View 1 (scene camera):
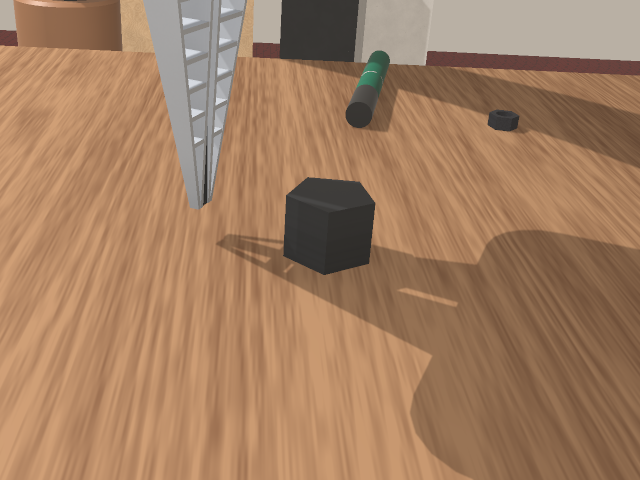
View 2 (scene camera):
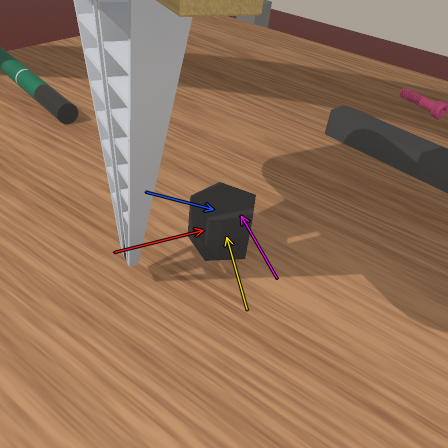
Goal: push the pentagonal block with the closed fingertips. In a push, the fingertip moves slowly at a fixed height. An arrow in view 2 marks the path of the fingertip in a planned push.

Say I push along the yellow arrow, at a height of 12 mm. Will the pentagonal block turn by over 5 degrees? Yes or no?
No
